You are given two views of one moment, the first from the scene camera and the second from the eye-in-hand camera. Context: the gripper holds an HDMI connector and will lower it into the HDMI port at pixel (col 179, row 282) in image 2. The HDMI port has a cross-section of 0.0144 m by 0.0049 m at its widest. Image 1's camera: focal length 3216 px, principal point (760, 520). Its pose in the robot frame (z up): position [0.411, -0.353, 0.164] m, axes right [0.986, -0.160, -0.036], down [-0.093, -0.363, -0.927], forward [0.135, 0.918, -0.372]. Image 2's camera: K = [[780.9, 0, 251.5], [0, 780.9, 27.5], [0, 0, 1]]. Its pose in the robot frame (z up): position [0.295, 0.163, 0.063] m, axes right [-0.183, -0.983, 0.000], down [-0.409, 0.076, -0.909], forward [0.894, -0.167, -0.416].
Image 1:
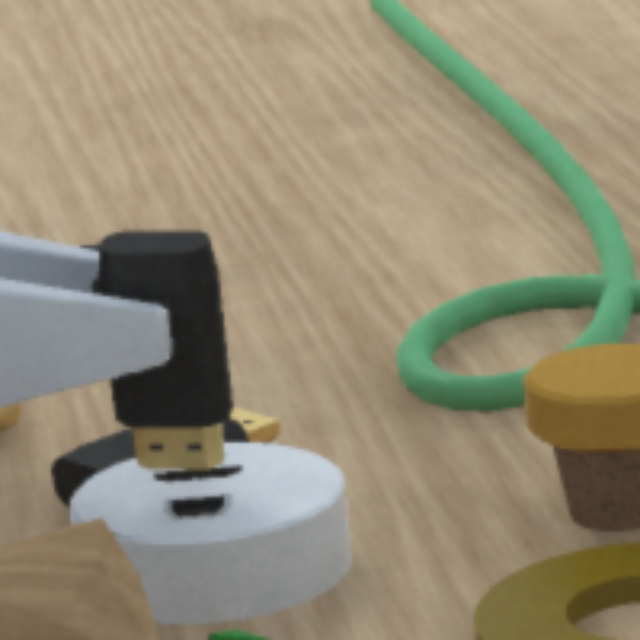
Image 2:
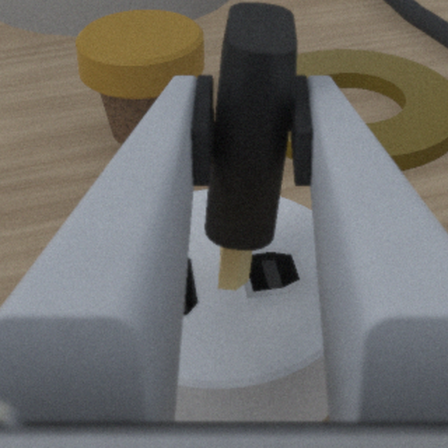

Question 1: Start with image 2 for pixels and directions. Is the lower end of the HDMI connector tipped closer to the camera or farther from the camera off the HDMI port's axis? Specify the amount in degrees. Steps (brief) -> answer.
If it were straight, the HDMI connector would be seen about 49° from end-on
It's seen about 50° from end-on
Its top leans 50 - 49 = 1° farther from the camera, so its lower end points closer to the camera
=> 1° closer
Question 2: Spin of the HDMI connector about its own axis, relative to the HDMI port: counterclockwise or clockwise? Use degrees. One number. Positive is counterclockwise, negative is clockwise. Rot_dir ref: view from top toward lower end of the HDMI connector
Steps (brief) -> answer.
Across its lower end, its midline runs from (219, 258) to (248, 260)
Matched to the HDMI port, that would run from (219, 260) to (248, 258)
So it's rolled about 11° clockwise
=> -11
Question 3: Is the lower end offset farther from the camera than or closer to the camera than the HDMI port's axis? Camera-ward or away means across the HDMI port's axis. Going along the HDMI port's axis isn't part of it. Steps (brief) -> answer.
Image 2: lower end at (233, 259), HDMI port at (179, 282)
Image 1: lower end at (180, 464), HDMI port at (197, 474)
Let g be the gap along the axis, d the offset away from image 2's camera, and s the offset to the right in image 2
s ≈ 8.7 mm
In image 2 it looks 2.7 mm out along the axis: 0.74 g + 0.67 d - 0.03 s = 2.7
In image 1 it looks -2.6 mm across the axis (right is positive): 0.99 d - 0.15 s = -2.6
Solving: g = 5.2 mm, d = -1.3 mm
=> Closer
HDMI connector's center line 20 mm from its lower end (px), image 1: (167, 353)
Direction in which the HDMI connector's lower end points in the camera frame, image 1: [0.02, 0.88, 0.47]
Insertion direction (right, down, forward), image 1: [0.04, 0.93, 0.37]
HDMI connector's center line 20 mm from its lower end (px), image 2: (247, 149)
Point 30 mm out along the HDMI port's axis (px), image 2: (170, 119)
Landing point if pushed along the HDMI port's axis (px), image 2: (234, 285)
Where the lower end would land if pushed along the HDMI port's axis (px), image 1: (183, 493)
